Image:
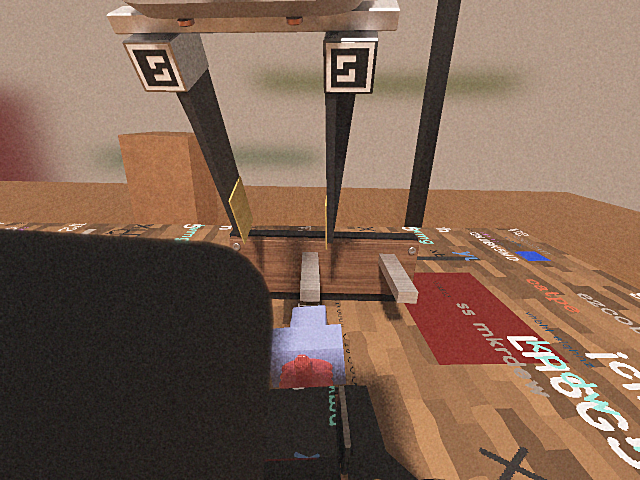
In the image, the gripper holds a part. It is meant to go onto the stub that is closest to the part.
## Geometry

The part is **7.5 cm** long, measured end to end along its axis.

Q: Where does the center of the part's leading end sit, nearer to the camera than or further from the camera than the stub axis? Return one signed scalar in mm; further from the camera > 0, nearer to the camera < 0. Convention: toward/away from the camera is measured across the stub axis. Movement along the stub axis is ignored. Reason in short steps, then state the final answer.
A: Leading end at (310, 316), stub at (310, 295)
Gap along the axis ≈ 26.8 mm
Pushed straight on, it lands at (310, 288)
Its miss has a component of 7.0 px nearer to the camera
Scale that way ≈ 1.42 px/mm
Offset = 7.0 / 1.42 = 4.9 mm
Answer: -4.9
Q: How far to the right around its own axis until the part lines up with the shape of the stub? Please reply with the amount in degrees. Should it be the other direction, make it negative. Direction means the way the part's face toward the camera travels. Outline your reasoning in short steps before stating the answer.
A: Across its leading end, its midline runs from (294, 317) to (326, 315)
Matched to the stub, that would run from (294, 315) to (326, 317)
So it's rolled about 7° to the left
Answer: +7
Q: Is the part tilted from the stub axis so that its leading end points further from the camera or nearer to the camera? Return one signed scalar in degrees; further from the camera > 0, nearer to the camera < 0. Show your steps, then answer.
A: If it were straight, the part would be seen about 37° from end-on
It's seen about 37° from end-on
Its rear end leans 37 - 37 = 0°
Answer: 0
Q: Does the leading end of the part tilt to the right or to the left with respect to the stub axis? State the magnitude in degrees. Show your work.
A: Leading end at (310, 316)
50 mm back along its center line: (304, 402)
If it were straight, that would be at (310, 402)
The difference has a component of 5.5 px to the left
At about 2.77 px/mm, that's 5.5 / 2.77 = 2.0 mm
Its rear end leans asin(2.0 / 50) = 2° that way, so its leading end points to the right
Answer: 2° right
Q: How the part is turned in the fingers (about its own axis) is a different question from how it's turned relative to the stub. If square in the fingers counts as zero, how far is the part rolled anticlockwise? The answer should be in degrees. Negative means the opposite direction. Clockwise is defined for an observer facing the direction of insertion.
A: +7
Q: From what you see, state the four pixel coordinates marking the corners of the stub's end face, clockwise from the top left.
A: (300, 289), (320, 290), (319, 301), (300, 301)
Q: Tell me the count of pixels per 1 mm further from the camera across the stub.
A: 1.4
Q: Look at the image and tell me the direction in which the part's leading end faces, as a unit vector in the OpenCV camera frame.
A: [0.03, -0.36, 0.93]
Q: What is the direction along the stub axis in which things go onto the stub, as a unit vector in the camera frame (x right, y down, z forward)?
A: [-0.01, -0.36, 0.93]
